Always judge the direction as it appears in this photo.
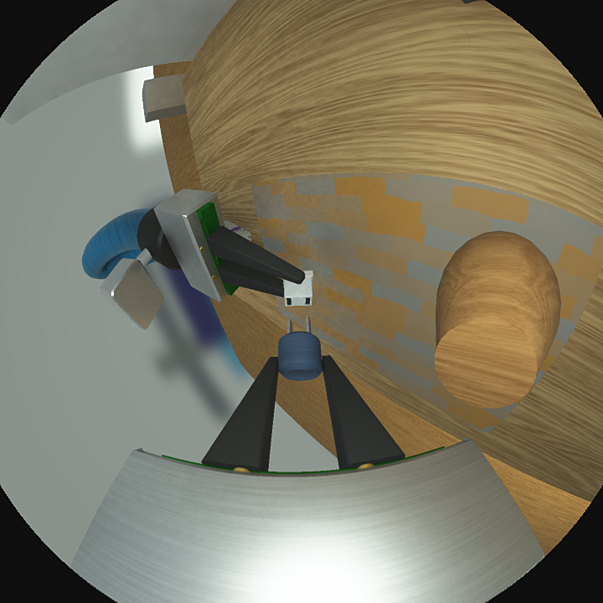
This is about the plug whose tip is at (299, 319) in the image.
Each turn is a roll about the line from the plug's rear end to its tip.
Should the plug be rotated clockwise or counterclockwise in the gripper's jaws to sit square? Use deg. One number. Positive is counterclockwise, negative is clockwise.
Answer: -15
